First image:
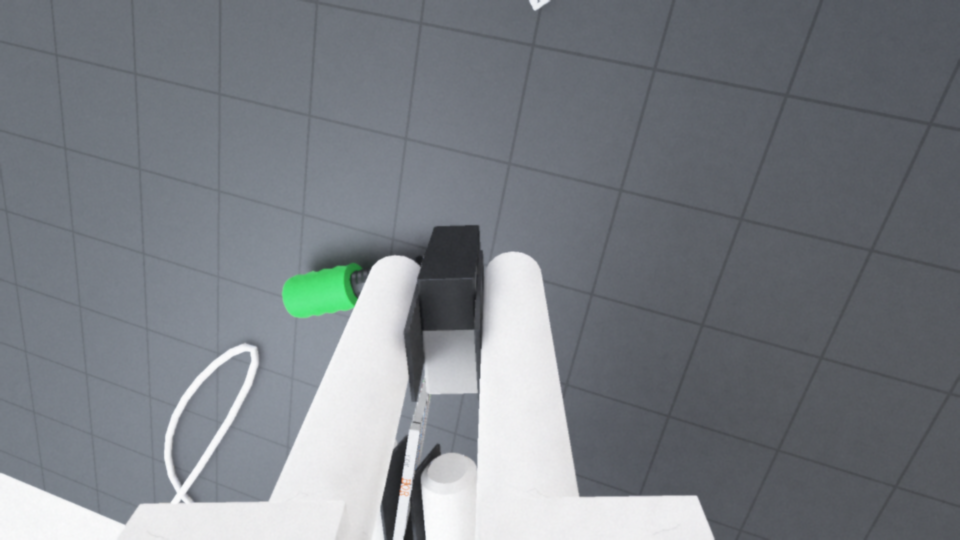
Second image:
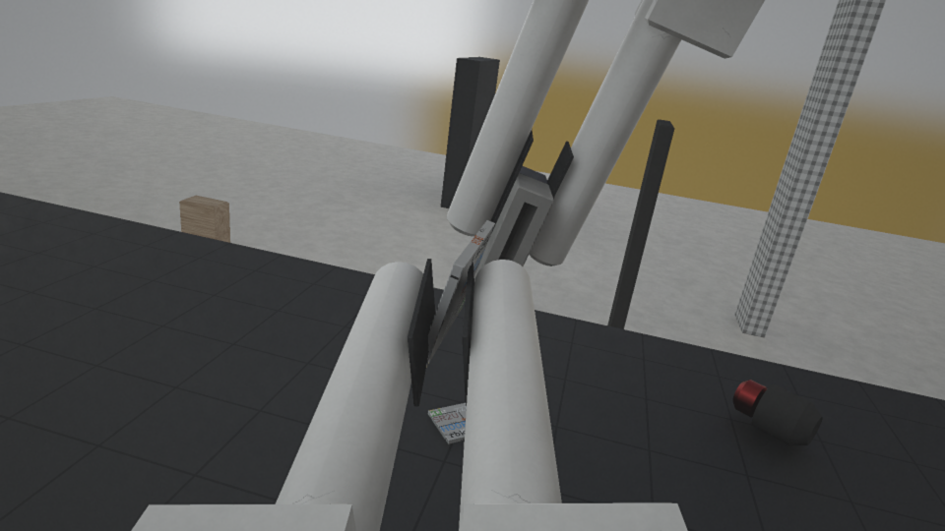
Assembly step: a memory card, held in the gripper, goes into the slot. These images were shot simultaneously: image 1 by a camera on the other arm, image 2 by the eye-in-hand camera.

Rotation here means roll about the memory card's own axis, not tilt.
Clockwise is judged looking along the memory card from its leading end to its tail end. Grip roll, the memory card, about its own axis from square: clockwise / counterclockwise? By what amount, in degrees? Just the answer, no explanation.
counterclockwise, 22°
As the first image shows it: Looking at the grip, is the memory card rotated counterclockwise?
yes
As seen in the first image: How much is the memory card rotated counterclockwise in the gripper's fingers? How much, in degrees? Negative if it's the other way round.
+22
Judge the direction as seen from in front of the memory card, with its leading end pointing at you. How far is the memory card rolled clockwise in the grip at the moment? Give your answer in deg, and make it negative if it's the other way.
-22
